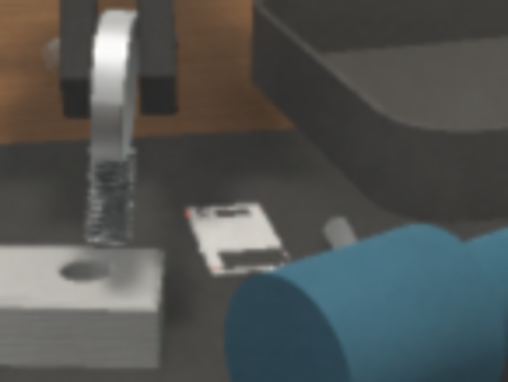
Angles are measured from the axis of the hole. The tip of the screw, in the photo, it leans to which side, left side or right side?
left
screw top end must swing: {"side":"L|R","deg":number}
{"side":"L","deg":5}
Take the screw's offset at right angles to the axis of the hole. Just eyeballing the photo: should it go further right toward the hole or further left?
It should go further left.
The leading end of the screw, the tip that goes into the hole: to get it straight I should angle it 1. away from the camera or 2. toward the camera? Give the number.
1
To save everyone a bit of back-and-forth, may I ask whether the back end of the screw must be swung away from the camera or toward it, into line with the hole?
Toward
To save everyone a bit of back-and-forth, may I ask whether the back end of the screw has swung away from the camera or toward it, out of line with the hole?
Away
